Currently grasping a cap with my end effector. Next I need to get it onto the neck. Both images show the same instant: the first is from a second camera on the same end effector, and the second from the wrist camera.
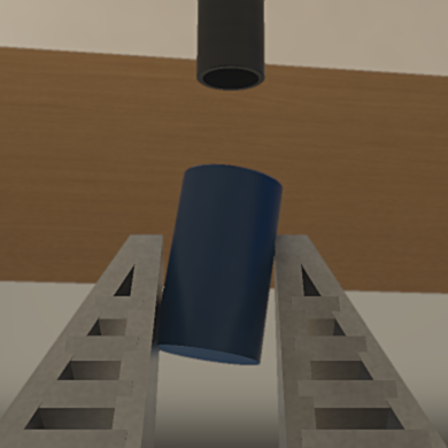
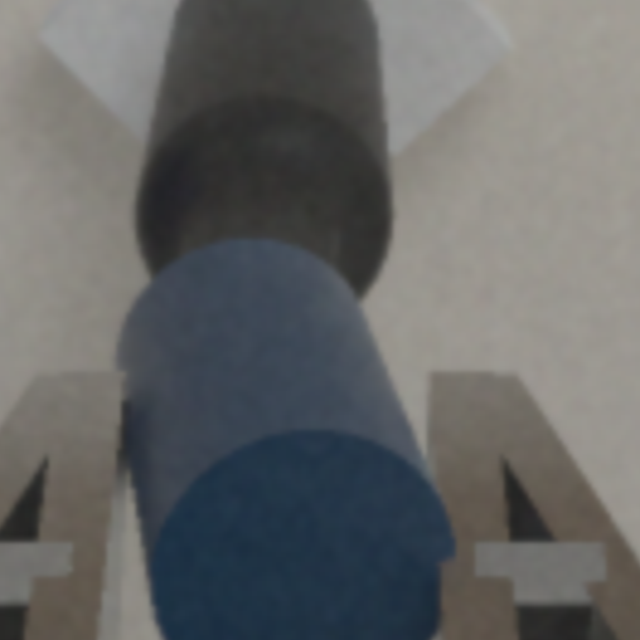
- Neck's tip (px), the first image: (230, 78)
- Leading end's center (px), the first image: (233, 179)
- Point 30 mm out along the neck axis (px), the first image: (230, 283)
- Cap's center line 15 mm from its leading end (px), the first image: (217, 282)
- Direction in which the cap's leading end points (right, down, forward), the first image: [0.15, -0.90, 0.42]
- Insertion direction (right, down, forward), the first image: [0.00, -0.91, 0.41]
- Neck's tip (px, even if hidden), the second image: (257, 326)
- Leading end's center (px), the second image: (243, 359)
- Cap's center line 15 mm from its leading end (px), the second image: (277, 479)
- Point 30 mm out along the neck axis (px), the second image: (242, 553)
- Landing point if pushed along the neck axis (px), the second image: (250, 267)
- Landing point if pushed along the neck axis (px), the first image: (233, 88)

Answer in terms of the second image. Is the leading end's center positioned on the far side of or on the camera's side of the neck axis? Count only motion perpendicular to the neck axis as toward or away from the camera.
Camera's side

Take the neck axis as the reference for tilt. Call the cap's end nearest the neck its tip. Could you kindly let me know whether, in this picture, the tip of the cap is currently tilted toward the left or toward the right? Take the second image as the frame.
The tip is tilted toward the left.

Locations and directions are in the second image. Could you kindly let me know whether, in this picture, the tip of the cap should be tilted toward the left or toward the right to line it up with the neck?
The tip should be tilted toward the right.
